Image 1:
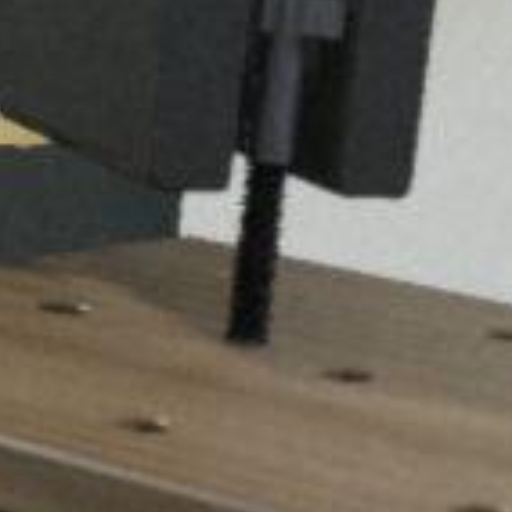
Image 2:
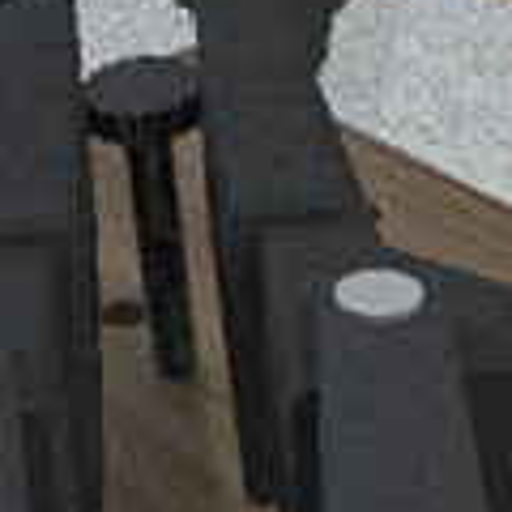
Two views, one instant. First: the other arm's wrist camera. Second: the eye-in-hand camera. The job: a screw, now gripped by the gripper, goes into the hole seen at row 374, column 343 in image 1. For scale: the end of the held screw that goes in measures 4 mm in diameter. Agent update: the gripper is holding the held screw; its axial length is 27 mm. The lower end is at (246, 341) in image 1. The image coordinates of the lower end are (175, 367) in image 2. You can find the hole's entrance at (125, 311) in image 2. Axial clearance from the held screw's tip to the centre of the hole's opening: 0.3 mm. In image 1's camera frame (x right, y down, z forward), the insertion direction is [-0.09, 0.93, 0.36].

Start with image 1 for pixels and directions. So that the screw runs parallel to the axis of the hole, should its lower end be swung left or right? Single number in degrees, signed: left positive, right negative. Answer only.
0
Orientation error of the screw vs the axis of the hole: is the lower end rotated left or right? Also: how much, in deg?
0°
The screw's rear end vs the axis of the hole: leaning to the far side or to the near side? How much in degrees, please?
5° to the far side
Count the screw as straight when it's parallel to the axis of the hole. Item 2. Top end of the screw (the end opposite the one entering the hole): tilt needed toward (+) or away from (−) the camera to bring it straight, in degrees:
5°
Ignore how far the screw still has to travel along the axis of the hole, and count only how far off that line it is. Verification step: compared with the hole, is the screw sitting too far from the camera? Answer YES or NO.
YES
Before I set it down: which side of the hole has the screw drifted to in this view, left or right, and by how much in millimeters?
Left, 8 millimeters
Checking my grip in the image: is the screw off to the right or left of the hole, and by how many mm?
Left, 8 mm
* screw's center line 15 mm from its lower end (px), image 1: (268, 154)
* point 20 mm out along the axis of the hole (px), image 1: (374, 117)
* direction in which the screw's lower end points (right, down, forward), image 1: [-0.10, 0.95, 0.29]
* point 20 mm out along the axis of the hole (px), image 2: (108, 110)
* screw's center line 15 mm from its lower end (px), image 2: (157, 218)
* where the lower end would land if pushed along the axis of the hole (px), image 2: (176, 370)
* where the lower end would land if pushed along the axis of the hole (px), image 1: (246, 345)
